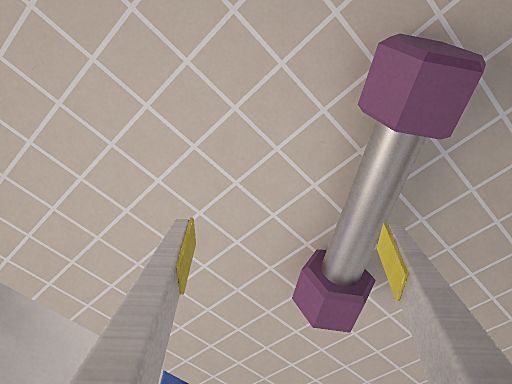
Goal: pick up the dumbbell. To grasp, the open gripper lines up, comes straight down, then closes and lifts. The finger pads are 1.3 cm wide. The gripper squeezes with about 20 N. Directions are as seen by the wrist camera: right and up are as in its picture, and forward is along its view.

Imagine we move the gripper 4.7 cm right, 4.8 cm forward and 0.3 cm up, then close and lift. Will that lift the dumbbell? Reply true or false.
false

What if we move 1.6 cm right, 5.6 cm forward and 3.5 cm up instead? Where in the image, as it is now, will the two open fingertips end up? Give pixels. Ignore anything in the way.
(241, 154) and (373, 157)

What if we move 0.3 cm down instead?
(195, 237) and (379, 242)

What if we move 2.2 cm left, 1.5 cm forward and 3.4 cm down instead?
(149, 308) and (316, 313)

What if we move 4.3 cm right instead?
(308, 230) and (493, 235)

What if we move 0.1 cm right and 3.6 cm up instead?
(197, 135) and (382, 139)

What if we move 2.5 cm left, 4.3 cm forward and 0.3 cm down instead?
(158, 227) and (299, 231)

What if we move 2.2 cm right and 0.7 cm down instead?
(252, 247) and (437, 252)
